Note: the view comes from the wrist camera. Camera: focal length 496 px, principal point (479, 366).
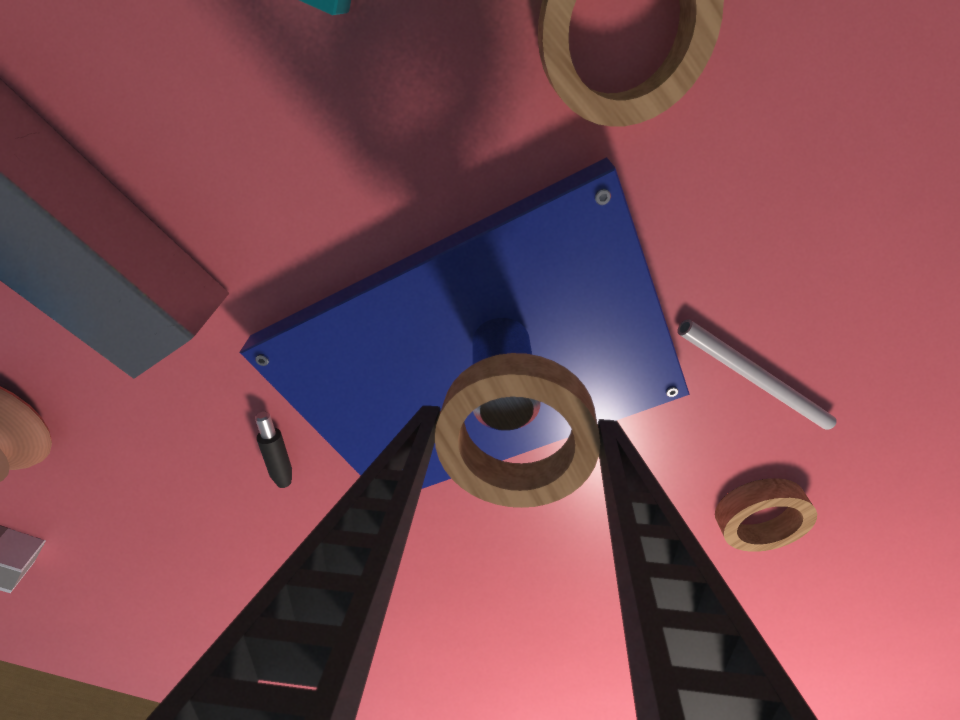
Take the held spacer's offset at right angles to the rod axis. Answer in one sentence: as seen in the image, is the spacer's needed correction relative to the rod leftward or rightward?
Its needed correction is leftward.

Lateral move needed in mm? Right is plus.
-2.7 mm

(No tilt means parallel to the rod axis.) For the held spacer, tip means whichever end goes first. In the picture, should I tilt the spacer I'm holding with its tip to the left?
Yes

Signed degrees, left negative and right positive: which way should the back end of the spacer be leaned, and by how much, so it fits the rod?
+5.9°

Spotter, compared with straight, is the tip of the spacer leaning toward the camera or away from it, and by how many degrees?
Away from the camera, 9.0°

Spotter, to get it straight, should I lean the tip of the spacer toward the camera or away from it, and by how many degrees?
Toward the camera, 9.0°
